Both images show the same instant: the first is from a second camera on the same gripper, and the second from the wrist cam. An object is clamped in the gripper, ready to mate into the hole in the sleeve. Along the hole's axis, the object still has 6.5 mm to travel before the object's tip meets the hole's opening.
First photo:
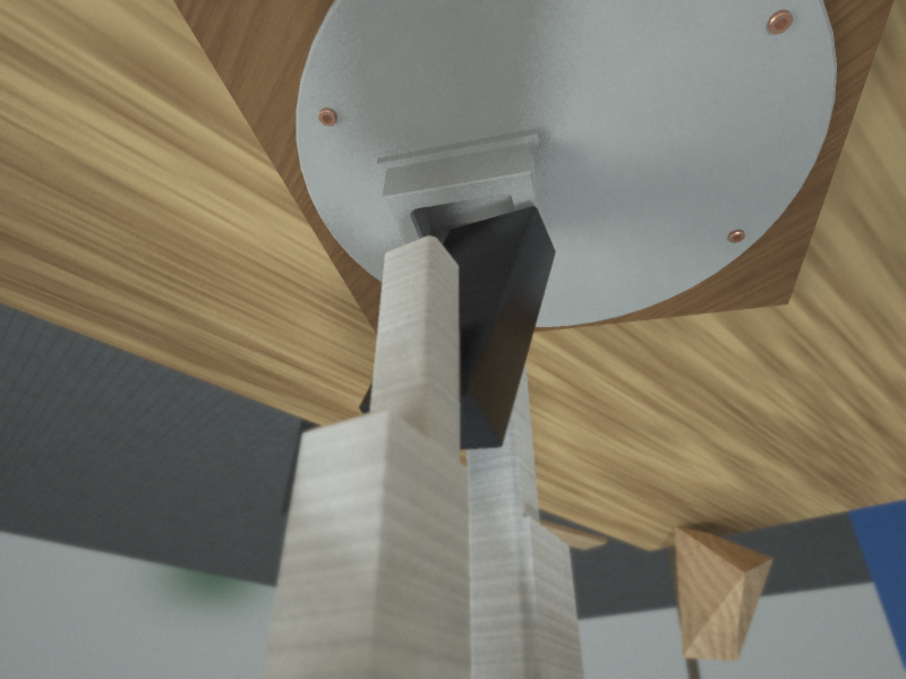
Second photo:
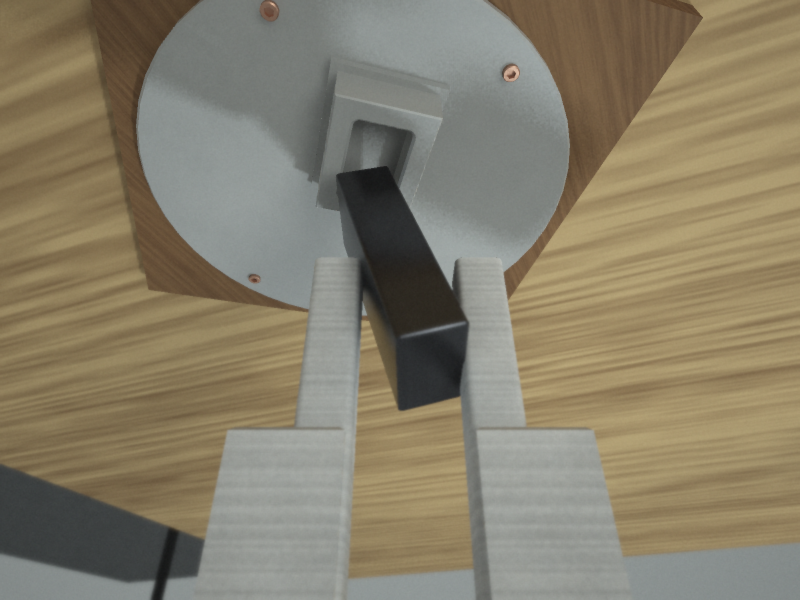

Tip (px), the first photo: (502, 241)
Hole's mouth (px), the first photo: (467, 226)
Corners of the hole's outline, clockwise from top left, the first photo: (411, 211), (511, 195), (520, 240), (428, 254)
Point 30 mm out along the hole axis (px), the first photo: (463, 320)
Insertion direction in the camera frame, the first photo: [0.04, -0.82, 0.58]
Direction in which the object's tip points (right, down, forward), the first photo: [0.28, -0.68, 0.68]
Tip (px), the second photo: (365, 207)
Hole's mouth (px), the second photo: (373, 167)
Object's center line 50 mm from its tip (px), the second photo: (419, 339)
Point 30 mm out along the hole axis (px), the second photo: (371, 247)
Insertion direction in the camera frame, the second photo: [-0.01, -0.79, 0.62]
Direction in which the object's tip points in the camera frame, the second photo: [-0.27, -0.67, 0.69]
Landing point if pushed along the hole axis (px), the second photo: (365, 191)
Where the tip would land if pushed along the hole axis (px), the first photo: (501, 222)
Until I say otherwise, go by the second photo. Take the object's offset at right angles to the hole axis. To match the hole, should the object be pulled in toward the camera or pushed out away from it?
Pulled in
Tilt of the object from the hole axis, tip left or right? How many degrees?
Left, 14°
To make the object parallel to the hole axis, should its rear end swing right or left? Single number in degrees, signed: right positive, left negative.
-14
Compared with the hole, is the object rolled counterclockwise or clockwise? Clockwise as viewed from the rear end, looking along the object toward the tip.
Counterclockwise
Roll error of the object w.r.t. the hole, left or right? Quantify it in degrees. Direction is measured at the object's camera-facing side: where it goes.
Left, 15°
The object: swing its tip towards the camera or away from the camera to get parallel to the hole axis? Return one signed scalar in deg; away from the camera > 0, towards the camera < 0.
-9
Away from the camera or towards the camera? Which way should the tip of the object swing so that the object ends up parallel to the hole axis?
Towards
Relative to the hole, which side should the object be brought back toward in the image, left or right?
Right
